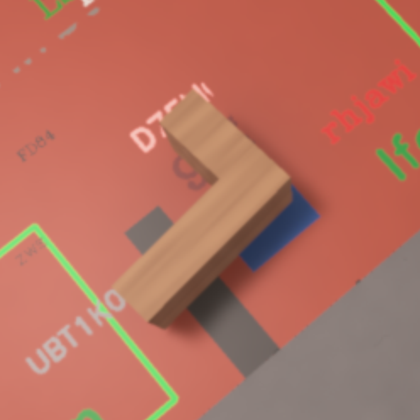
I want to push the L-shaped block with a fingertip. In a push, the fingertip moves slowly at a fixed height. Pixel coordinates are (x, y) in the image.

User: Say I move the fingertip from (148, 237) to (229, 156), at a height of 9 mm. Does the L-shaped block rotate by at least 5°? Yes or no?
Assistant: Yes
